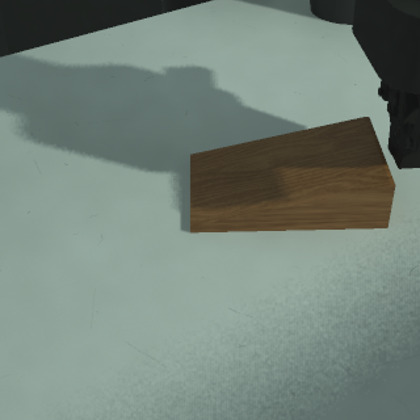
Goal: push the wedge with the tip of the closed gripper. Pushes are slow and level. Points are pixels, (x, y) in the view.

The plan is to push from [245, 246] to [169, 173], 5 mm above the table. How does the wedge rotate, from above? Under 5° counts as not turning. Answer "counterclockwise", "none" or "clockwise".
clockwise
